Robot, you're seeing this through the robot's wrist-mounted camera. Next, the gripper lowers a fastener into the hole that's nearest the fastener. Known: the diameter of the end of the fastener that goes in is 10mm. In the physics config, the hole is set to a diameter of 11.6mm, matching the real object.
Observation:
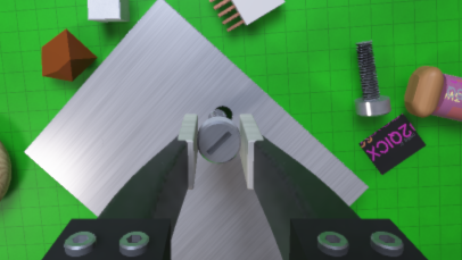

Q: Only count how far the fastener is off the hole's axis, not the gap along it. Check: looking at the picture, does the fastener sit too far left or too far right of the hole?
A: Too far left
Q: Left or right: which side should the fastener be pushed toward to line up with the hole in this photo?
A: right
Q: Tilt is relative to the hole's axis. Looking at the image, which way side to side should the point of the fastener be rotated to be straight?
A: Right
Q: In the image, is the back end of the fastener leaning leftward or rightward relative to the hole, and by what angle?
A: Rightward, 2°
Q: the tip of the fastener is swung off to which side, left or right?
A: left
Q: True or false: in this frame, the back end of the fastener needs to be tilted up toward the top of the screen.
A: True
